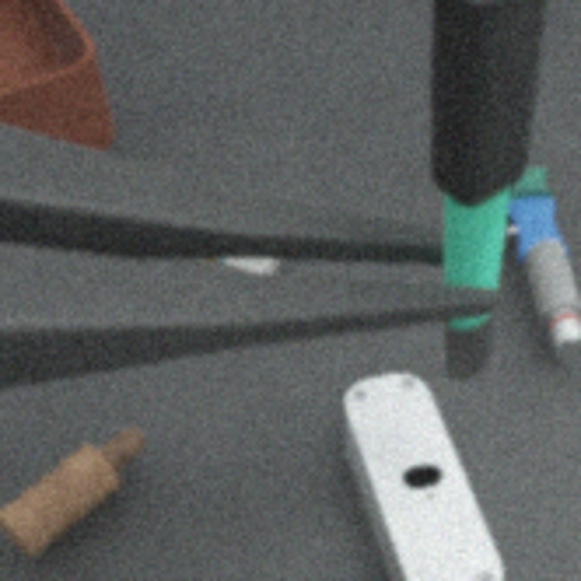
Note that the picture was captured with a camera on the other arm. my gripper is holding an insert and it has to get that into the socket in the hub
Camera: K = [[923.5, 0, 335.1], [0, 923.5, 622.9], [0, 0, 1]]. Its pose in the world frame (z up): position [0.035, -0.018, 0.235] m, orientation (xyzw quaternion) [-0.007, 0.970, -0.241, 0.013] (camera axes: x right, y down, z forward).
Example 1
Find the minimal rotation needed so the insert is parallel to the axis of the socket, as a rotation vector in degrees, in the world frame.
[8, -4, 0]
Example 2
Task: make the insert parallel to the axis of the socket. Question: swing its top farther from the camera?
Yes
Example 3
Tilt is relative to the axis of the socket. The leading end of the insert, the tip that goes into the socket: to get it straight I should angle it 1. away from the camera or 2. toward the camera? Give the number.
2
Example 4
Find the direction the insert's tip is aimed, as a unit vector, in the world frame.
[-0.07, -0.14, -0.99]
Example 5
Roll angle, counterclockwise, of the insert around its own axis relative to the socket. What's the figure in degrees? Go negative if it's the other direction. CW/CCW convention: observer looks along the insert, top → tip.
19
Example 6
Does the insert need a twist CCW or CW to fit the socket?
It needs a 19° twist CW.
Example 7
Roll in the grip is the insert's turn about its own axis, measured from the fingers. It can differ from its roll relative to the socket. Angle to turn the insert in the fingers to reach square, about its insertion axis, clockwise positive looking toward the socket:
+24°
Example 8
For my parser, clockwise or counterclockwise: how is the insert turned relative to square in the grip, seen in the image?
counterclockwise
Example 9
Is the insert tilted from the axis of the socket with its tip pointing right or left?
Right
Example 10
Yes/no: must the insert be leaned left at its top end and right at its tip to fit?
no
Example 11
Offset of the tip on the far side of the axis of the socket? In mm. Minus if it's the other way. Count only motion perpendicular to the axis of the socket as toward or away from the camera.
4.6
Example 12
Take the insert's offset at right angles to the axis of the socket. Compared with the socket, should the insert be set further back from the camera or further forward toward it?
Further forward
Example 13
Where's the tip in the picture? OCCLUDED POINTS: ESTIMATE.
(466, 364)
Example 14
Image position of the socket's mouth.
(422, 476)
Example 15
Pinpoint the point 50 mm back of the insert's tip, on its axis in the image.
(476, 212)
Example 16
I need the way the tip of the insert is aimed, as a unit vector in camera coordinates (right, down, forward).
[0.09, 0.34, 0.94]
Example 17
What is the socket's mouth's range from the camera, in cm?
26.9 cm
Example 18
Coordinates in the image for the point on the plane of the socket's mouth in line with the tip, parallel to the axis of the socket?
(451, 466)
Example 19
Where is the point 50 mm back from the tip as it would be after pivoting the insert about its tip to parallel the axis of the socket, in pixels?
(491, 186)
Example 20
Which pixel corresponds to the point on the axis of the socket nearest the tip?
(432, 375)
